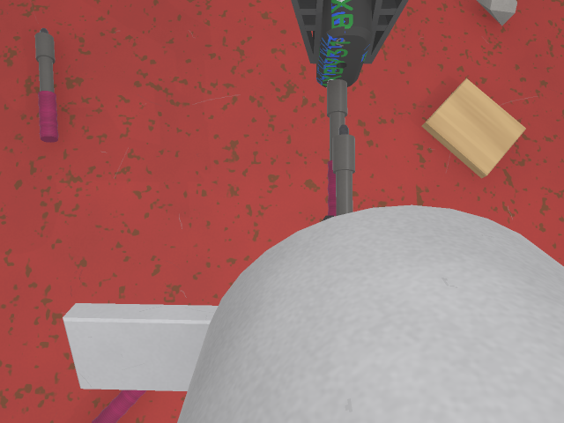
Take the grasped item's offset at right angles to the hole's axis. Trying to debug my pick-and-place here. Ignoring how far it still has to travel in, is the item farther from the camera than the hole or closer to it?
Farther
